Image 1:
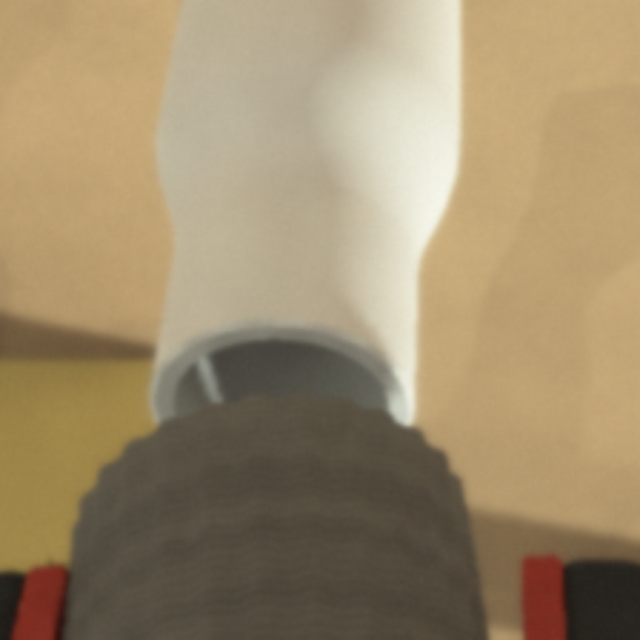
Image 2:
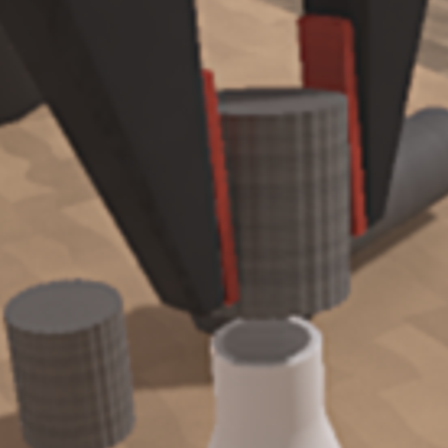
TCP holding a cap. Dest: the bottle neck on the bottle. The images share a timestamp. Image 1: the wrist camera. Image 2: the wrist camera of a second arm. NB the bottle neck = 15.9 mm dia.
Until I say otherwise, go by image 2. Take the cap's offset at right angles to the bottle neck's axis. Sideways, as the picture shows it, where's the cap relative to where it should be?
Too far right
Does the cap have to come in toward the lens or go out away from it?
out
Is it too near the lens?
Yes
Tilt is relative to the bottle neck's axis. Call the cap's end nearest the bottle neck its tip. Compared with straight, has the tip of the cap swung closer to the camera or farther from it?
closer
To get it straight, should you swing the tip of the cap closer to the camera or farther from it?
farther
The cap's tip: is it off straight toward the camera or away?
Toward, by 9°.
